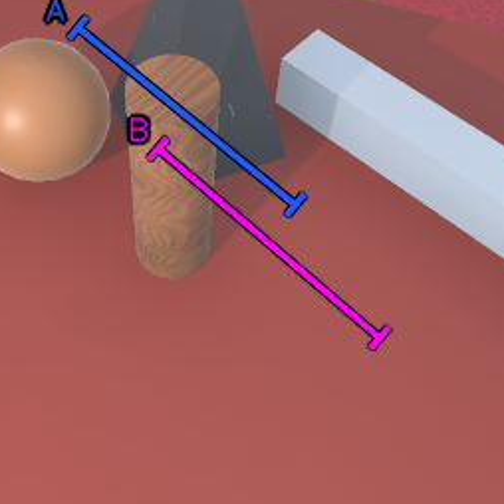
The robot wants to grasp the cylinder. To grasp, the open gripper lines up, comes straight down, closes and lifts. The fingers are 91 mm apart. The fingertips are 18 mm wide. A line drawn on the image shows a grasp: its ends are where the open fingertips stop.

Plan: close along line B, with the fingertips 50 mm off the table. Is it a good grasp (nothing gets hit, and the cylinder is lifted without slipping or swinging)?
No.
